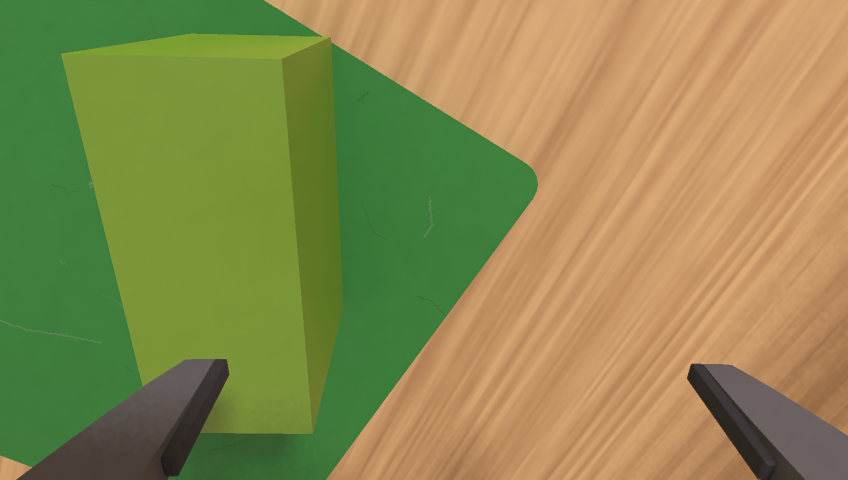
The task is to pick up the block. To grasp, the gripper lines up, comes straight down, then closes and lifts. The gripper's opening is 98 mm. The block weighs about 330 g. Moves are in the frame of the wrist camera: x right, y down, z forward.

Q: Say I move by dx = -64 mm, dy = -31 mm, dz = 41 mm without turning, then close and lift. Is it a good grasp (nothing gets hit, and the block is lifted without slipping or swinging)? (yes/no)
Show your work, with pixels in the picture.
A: Open fingertips: (61, 223) and (399, 228)
Their height above the table: 51 mm
Way in: clear.
The fingers overlap it by 21 mm from their tips.
Width at the pads: 47 mm
Once gripped, the pads press on it head-on.
Weight: about 330 g
Center of mass: (248, 222), 5 mm horizontally from the middle of where it's gripped
The pads can hold that.
Answer: yes

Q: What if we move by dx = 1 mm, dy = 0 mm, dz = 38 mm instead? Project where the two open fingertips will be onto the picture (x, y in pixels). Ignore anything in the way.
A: (282, 334) and (626, 337)

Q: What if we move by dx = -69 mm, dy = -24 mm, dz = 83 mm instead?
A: (125, 247) and (391, 250)

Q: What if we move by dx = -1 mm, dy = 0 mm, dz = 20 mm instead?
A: (253, 346) and (642, 350)

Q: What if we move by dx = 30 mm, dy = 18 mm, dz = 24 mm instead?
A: (379, 411) and (755, 414)

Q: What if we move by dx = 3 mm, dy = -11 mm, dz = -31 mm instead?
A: (175, 344) and (802, 350)

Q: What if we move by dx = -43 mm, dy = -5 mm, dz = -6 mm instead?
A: (4, 348) and (493, 352)
